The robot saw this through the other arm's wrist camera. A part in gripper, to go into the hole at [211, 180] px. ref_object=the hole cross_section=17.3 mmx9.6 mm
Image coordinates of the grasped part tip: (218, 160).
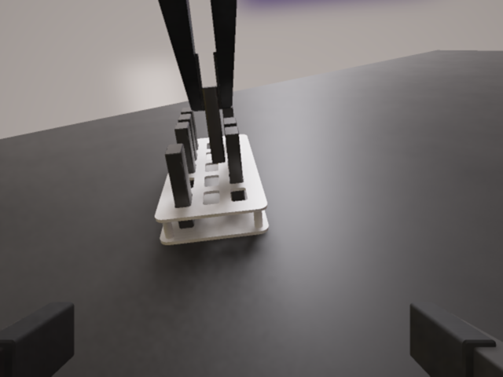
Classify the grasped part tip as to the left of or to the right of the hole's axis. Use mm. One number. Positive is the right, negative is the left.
+6.4
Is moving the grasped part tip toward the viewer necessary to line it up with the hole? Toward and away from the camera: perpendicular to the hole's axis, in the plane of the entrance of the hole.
yes
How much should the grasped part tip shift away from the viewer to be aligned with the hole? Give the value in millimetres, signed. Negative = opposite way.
-5.8
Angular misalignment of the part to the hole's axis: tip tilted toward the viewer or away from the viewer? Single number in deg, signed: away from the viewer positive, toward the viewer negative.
-6.8
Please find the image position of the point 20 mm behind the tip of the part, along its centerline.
(215, 129)
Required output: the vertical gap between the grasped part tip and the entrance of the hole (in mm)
11.0
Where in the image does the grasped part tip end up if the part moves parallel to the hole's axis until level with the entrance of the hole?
(220, 175)
